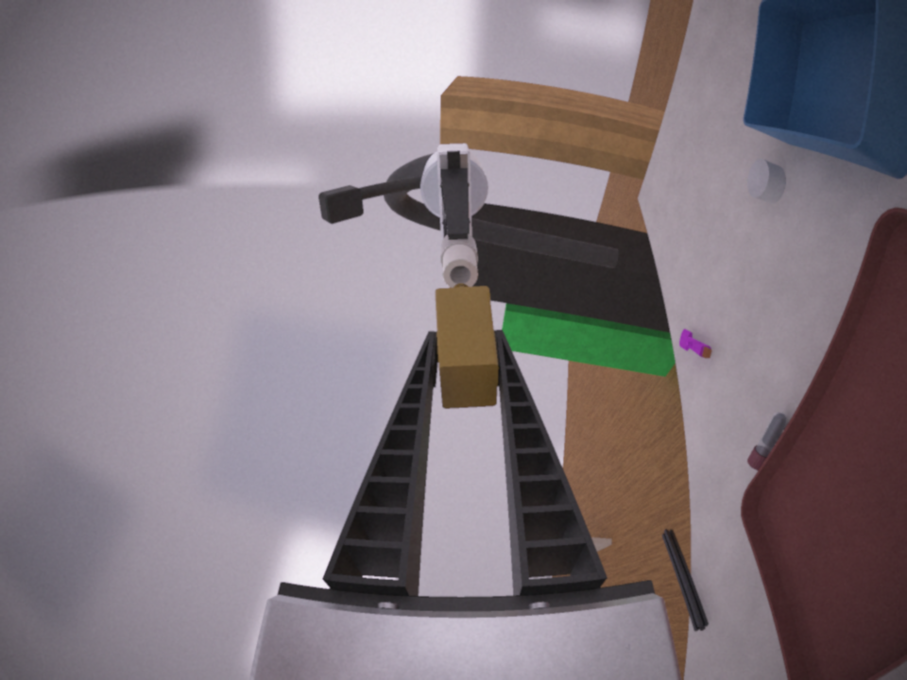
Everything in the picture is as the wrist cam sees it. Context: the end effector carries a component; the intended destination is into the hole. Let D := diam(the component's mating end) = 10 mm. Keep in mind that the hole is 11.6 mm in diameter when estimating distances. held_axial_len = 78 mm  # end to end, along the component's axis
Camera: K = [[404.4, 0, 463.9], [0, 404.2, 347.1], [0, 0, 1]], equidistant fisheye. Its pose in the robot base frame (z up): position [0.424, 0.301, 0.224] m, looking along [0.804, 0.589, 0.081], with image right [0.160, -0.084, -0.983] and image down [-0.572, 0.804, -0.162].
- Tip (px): (461, 290)
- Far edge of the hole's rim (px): (461, 284)
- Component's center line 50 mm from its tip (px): (465, 345)
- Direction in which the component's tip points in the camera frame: [-0.05, -0.59, 0.80]
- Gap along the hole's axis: 9 mm
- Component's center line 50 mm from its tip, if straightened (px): (464, 345)

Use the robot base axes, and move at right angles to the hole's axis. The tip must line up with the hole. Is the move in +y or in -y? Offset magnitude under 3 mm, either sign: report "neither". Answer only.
-y

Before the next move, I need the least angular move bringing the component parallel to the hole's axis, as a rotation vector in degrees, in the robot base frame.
[0, 0, 0]

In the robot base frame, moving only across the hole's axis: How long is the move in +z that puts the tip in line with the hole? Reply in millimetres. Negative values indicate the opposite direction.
1

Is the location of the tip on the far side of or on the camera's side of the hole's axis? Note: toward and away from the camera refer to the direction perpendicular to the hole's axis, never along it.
Far side

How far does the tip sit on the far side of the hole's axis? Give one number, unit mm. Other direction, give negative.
5

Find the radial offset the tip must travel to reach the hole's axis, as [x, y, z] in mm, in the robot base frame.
[-0.1, -5.2, 0.5]
